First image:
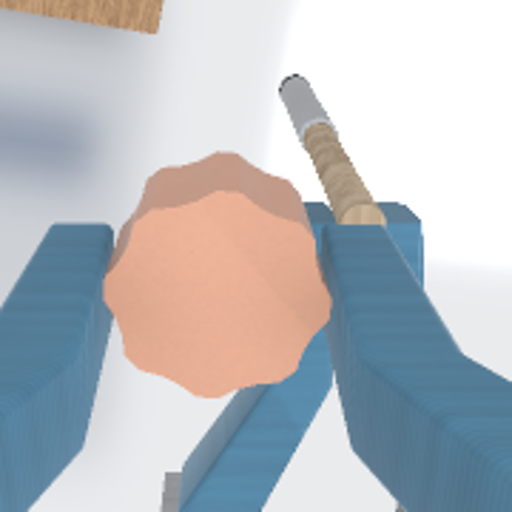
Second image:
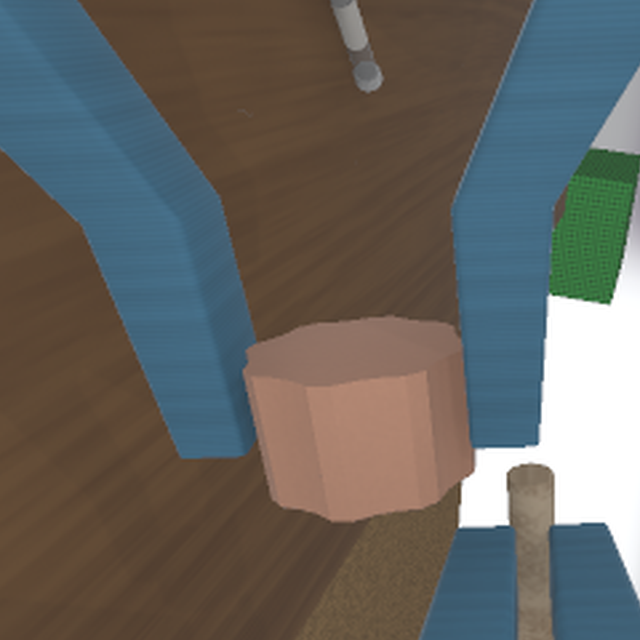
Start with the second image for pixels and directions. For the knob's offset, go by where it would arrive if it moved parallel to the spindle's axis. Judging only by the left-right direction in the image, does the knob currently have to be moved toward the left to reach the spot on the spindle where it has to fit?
No
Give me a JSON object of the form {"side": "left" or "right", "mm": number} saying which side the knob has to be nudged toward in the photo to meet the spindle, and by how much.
{"side": "right", "mm": 20.3}
